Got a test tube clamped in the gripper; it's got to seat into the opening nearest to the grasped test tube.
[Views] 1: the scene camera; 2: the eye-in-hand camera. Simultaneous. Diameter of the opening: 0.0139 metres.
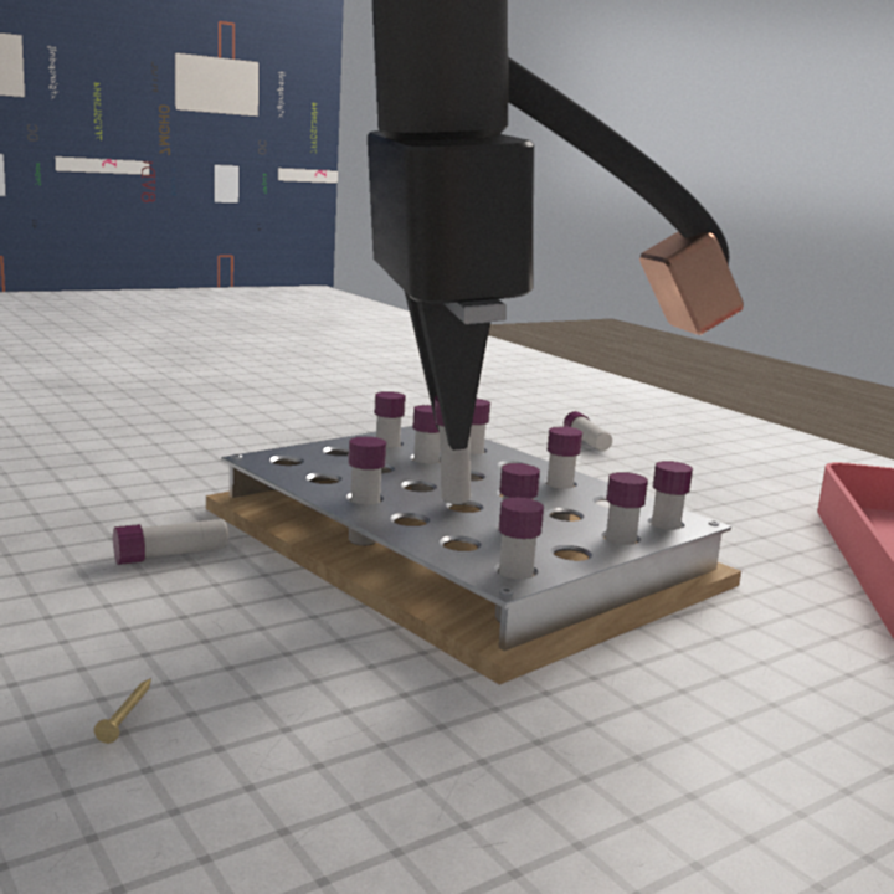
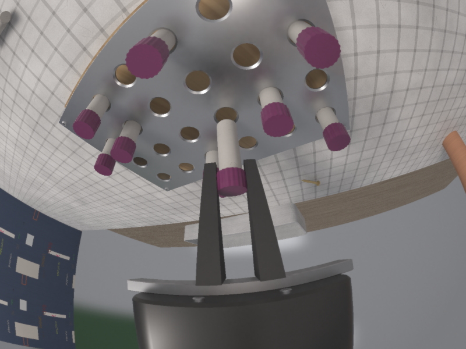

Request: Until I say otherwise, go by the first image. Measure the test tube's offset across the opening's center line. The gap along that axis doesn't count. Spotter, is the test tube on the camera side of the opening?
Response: Yes
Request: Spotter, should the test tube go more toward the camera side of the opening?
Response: No
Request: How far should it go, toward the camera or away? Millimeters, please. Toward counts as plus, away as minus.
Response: -1.0 mm
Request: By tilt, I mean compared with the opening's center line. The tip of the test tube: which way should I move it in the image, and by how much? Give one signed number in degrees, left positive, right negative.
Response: 5.2°
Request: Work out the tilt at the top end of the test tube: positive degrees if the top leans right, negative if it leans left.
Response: -5.2°
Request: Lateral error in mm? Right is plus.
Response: -4.0 mm
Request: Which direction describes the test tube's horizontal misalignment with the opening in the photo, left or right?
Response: Left
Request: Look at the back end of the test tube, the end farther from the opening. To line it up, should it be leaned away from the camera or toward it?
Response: Away
